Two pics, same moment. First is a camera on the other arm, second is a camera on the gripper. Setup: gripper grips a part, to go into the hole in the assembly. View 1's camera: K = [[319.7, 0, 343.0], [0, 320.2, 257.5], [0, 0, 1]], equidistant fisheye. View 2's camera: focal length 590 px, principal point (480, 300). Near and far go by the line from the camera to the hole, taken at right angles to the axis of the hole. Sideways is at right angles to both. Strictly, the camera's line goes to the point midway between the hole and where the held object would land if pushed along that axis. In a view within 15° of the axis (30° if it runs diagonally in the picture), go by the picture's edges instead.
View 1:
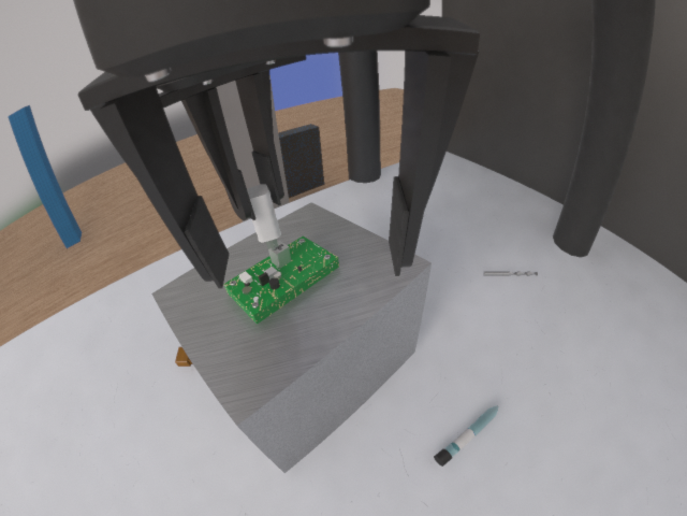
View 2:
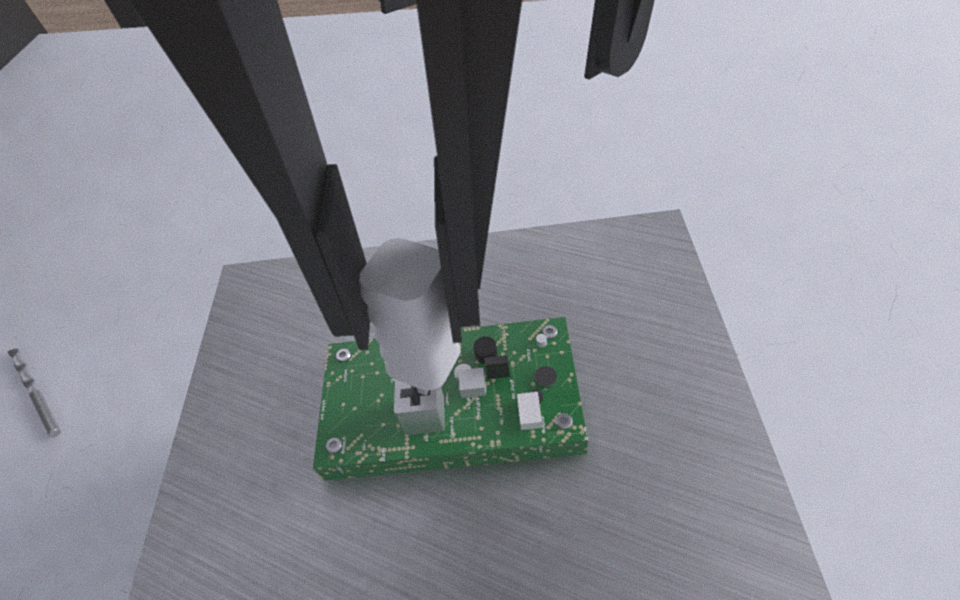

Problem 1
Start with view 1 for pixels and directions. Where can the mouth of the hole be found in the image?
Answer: (278, 247)
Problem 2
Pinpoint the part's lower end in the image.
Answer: (273, 247)
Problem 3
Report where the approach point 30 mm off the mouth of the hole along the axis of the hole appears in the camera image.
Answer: (270, 210)
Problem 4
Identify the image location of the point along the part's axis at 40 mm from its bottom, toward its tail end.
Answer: (258, 197)
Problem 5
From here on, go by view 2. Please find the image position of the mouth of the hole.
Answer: (415, 392)
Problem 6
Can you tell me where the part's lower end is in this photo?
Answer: (428, 382)
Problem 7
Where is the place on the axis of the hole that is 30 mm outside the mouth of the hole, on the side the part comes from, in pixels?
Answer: (388, 325)
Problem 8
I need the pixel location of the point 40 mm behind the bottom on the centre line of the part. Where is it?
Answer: (405, 282)
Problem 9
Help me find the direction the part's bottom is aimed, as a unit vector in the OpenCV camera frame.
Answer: [0.05, 0.62, 0.78]
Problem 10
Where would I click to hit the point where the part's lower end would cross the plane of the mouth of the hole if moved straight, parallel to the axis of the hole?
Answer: (430, 388)
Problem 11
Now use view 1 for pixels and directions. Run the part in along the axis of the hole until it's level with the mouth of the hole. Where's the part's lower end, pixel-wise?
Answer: (274, 250)
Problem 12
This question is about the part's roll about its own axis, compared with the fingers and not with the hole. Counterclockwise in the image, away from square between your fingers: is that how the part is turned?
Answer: No
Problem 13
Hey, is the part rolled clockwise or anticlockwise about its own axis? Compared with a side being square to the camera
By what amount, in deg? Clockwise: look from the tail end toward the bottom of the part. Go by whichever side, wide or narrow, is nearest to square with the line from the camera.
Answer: Unclear from this view: probably between 26 degrees clockwise and 14 degrees anticlockwise. A closer look or another angle would help.
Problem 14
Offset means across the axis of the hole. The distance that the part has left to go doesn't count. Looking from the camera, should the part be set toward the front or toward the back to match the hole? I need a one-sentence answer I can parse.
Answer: It should be set toward the back.
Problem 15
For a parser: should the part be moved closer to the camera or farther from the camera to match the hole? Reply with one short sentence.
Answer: It should be moved farther from the camera.
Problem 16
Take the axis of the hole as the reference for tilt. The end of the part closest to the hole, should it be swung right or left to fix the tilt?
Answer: It should be swung left.
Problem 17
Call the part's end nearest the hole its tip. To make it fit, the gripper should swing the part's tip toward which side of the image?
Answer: Left
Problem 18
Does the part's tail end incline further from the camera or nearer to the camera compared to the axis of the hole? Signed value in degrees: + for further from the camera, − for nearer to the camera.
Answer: -2
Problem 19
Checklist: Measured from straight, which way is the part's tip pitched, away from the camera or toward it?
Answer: The tip is pitched 2° away from the camera.
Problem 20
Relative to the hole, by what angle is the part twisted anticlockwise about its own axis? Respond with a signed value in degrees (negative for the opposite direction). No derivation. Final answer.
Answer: -27
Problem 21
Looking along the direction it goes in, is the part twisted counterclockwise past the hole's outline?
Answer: No.
